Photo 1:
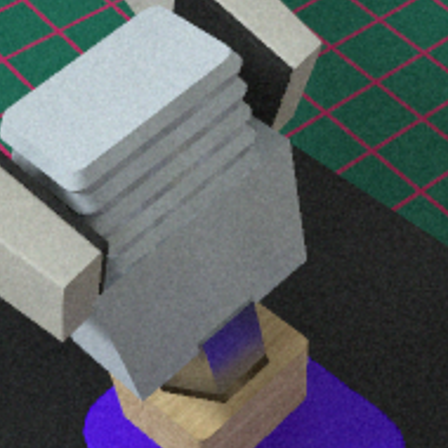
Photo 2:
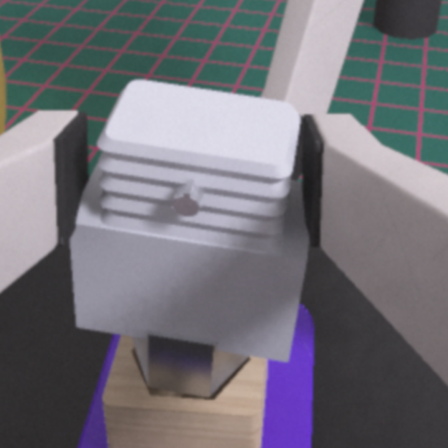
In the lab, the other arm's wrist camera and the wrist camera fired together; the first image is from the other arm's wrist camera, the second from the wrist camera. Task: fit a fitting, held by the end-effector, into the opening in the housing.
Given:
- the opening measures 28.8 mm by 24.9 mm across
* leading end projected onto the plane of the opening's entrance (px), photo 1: (207, 350)
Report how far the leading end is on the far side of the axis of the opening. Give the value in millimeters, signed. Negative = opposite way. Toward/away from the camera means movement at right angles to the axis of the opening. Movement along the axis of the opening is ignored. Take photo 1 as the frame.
0
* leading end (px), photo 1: (207, 346)
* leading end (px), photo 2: (189, 350)
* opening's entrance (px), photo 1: (207, 351)
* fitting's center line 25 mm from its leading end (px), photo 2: (194, 278)
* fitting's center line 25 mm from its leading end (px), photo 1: (181, 272)
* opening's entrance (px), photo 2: (190, 354)
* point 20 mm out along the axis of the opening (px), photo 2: (188, 292)
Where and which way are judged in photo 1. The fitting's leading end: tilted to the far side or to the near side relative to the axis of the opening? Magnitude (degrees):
1.1° to the near side
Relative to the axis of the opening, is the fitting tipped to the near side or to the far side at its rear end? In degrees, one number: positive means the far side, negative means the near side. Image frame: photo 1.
1.1
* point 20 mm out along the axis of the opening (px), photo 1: (198, 294)
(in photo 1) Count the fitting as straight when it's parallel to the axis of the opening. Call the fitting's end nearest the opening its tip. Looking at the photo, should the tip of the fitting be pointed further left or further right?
It should be pointed further left.
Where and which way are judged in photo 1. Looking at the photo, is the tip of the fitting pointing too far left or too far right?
It's pointing too far right.
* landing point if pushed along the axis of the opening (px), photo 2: (189, 354)
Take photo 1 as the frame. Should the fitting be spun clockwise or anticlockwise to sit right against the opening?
anticlockwise
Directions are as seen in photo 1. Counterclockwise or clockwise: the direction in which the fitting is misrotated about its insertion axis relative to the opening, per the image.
clockwise
